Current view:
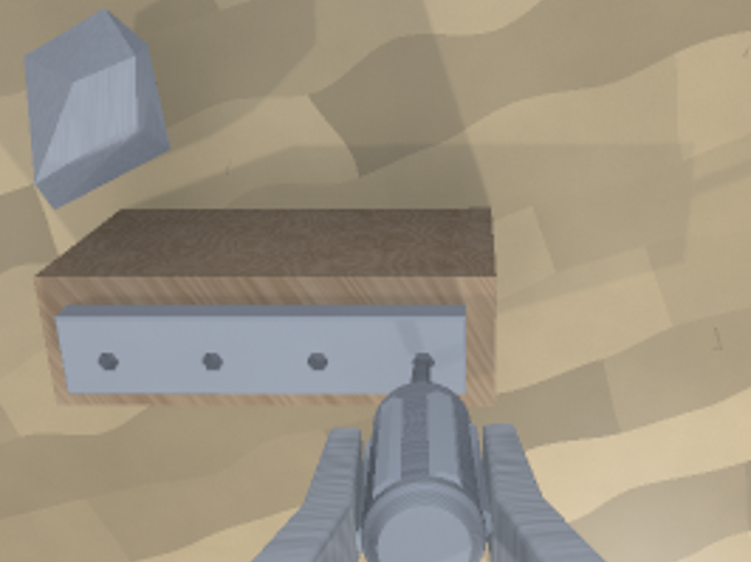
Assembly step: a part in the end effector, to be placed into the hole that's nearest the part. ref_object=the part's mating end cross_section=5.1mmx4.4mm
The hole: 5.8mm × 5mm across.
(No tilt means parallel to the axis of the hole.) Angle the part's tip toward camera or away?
toward

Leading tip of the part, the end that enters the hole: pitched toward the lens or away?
Away

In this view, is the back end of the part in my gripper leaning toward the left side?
No

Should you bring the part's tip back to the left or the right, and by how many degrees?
The right, 3°

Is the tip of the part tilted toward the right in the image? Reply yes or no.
no
